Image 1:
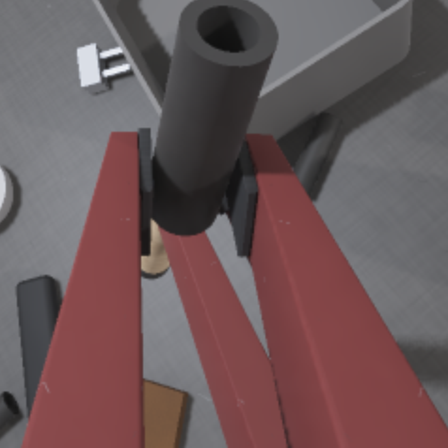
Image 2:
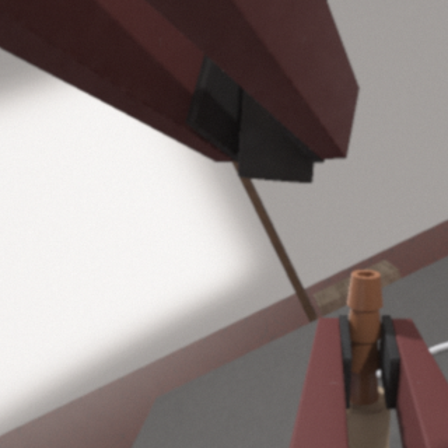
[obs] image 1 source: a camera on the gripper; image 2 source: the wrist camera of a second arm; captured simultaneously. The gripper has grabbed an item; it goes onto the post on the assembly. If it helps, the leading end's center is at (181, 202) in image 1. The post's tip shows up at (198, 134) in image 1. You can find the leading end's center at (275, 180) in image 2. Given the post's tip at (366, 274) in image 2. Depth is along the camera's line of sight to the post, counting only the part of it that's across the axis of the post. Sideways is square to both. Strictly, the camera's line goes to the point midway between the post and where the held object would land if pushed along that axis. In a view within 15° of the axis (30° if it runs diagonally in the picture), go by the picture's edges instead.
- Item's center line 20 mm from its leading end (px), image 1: (200, 131)
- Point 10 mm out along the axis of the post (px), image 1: (206, 112)
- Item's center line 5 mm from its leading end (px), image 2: (277, 149)
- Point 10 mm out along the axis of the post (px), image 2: (367, 226)
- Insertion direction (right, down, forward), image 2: [-0.01, 0.97, 0.23]
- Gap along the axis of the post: 21.3 mm
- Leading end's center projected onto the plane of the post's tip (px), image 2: (276, 302)
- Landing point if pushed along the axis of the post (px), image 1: (165, 241)

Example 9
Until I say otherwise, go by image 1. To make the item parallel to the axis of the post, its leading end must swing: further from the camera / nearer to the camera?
Further

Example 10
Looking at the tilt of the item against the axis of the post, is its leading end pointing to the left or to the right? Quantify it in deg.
4° right

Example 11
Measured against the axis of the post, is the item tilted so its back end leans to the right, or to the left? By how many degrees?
4° left

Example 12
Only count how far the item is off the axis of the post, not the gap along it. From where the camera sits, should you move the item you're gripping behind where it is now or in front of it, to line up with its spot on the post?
Behind

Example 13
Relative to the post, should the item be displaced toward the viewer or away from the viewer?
Away from the viewer

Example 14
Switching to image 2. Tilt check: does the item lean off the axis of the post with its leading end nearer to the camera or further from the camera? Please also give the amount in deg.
9° nearer

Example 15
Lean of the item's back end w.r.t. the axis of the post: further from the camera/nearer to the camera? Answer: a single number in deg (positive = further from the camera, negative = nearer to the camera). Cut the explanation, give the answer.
9
